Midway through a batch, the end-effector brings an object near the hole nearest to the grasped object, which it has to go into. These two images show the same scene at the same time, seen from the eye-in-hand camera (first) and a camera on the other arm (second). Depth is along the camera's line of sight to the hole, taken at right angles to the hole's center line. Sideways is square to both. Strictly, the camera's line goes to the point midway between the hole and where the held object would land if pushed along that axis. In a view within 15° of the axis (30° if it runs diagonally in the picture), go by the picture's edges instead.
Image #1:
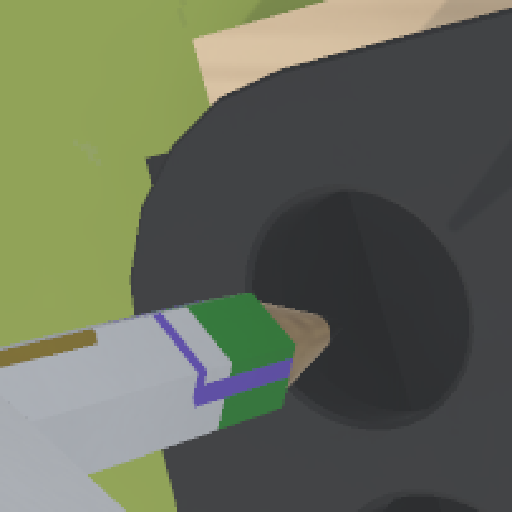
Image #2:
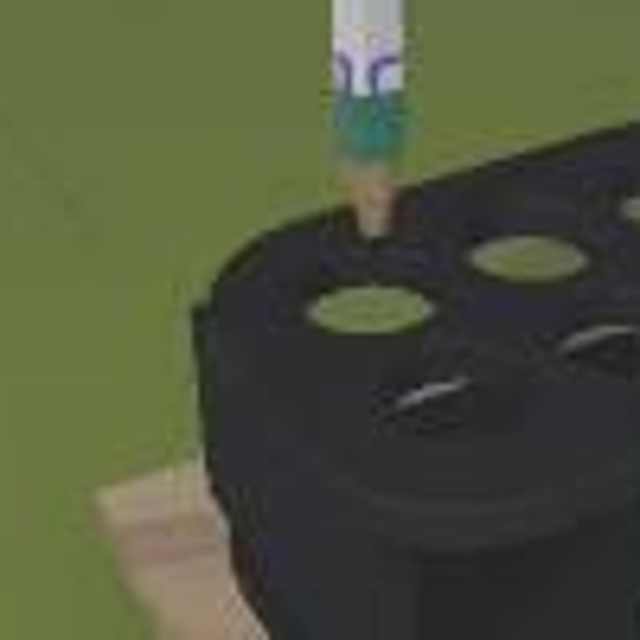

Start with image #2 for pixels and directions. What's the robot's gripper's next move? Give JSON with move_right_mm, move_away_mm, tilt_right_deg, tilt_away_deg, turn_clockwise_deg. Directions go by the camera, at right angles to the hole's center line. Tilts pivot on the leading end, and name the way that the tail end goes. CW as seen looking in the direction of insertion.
{"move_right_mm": -0.8, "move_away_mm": 0.6, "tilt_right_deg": 0, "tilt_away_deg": 0, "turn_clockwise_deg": 0}
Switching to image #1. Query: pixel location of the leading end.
[336, 325]
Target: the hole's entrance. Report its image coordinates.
[353, 305]
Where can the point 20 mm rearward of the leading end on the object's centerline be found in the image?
[187, 368]
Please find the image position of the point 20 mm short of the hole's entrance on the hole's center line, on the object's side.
[211, 344]
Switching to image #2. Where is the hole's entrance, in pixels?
[368, 288]
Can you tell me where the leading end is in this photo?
[375, 258]
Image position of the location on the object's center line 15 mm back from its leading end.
[371, 135]
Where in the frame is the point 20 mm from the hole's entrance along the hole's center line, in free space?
[363, 127]
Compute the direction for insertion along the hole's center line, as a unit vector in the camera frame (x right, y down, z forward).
[0.00, 0.86, 0.51]
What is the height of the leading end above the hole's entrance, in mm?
4.3
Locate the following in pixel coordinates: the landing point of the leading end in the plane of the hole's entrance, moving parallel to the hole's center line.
[376, 291]
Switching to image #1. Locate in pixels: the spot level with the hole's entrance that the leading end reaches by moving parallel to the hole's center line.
[363, 317]
